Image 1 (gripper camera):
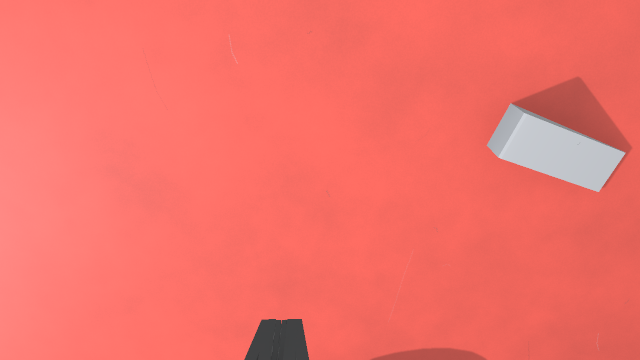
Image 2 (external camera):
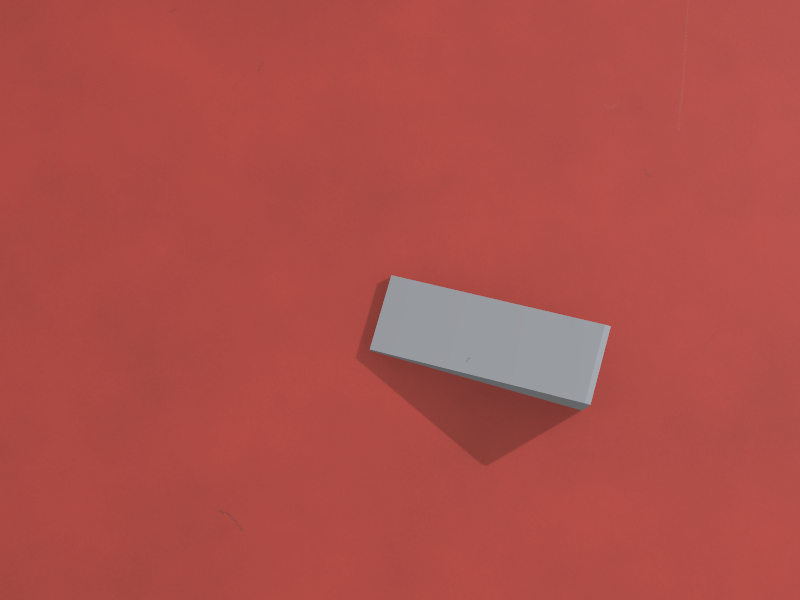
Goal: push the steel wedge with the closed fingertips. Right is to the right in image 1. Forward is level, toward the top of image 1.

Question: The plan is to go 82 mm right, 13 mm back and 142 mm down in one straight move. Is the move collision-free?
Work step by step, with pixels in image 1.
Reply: Path of the gripper's tip: (283, 344) to (462, 172)
Height above the table: 183 mm to 41 mm
Nothing is in the way.
Answer: Yes.
